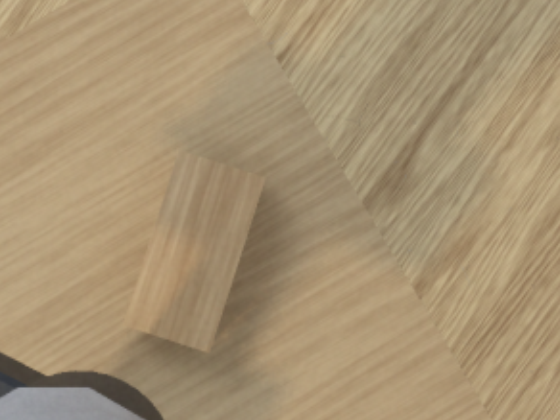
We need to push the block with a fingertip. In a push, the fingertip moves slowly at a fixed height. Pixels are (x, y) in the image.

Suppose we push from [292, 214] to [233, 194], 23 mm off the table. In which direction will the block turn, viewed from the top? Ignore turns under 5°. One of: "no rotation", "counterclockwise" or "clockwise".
counterclockwise
